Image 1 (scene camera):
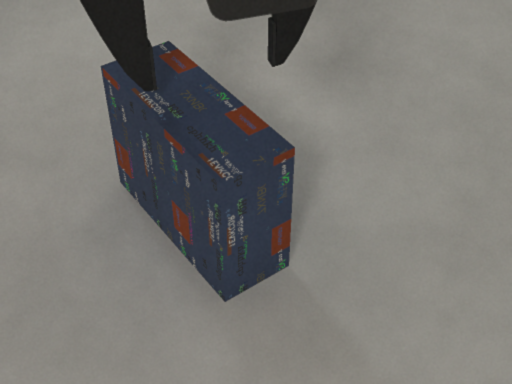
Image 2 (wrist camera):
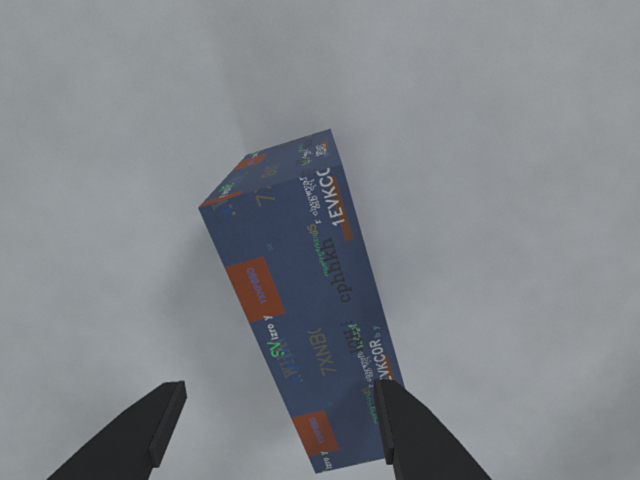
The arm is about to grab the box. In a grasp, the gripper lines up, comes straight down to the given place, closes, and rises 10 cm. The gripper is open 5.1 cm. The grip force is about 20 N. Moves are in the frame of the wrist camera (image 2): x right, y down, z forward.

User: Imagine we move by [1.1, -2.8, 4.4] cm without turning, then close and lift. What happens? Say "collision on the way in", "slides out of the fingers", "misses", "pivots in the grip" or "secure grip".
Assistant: secure grip

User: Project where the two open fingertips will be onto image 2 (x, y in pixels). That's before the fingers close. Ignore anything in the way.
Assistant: [254, 271] and [386, 270]

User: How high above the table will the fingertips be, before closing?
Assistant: 2.6 cm
